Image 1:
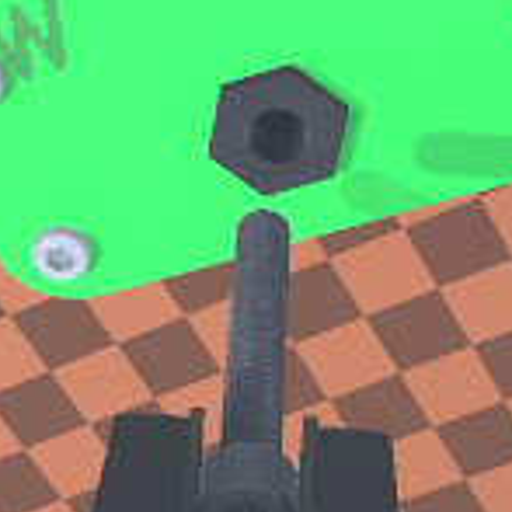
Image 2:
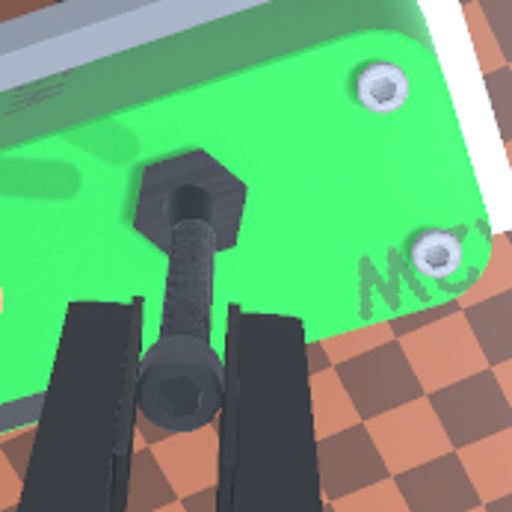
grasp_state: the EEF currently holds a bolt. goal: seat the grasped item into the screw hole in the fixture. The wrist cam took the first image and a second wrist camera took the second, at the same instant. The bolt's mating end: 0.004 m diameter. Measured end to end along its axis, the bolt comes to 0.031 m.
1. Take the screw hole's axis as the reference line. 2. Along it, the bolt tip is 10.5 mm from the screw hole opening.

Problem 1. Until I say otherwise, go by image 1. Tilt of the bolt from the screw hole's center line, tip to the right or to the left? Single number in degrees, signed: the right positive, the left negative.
0

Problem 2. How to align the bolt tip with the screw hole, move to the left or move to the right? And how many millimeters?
right, 1 mm

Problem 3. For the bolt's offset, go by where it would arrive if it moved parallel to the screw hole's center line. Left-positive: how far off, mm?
1 mm

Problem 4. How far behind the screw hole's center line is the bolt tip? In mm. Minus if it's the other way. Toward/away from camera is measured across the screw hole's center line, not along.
1

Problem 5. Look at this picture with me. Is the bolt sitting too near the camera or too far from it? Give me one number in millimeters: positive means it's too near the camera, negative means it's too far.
-1 mm
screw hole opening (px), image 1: (277, 136)
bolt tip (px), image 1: (263, 230)
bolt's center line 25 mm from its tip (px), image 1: (250, 459)
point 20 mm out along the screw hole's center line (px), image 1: (269, 295)
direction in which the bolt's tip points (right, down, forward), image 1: [0.08, -0.62, 0.78]
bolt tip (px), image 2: (193, 238)
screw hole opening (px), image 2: (189, 209)
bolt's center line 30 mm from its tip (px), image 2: (179, 391)
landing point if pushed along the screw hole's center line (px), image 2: (197, 196)
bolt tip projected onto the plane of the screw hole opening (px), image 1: (268, 150)

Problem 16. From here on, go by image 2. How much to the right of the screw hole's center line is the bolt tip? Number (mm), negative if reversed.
1
